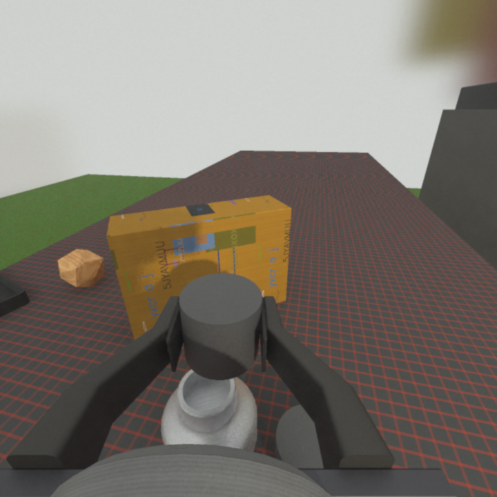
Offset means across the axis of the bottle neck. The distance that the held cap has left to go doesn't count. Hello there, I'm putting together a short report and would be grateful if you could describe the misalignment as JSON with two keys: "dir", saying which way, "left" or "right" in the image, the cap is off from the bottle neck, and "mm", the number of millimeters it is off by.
{"dir": "right", "mm": 9.4}

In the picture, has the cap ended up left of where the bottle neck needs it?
No

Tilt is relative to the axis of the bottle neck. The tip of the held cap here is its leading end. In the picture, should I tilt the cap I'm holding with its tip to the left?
No

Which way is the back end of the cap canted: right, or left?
It's canted right.

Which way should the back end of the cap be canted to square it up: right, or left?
It should be canted left.

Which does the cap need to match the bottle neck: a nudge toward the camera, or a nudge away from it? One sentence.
It needs a nudge away from the camera.
